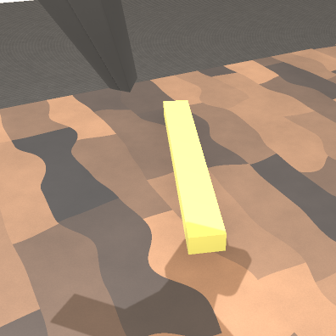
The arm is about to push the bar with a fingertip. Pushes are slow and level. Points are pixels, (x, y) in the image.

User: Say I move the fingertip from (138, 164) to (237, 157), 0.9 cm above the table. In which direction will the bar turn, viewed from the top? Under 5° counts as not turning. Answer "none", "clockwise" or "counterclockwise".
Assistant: counterclockwise
